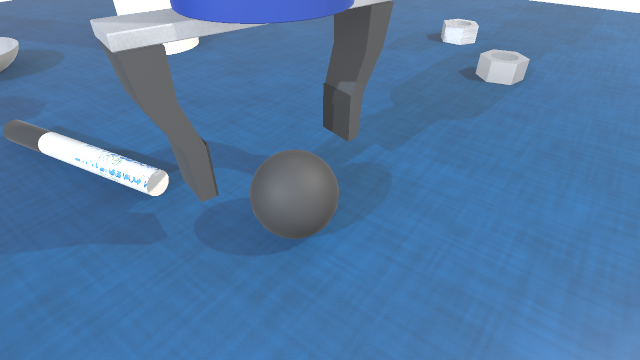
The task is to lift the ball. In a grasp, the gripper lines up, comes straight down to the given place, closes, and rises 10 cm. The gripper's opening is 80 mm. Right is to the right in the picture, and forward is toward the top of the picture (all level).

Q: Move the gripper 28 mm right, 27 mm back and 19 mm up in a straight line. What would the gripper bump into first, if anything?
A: Nothing
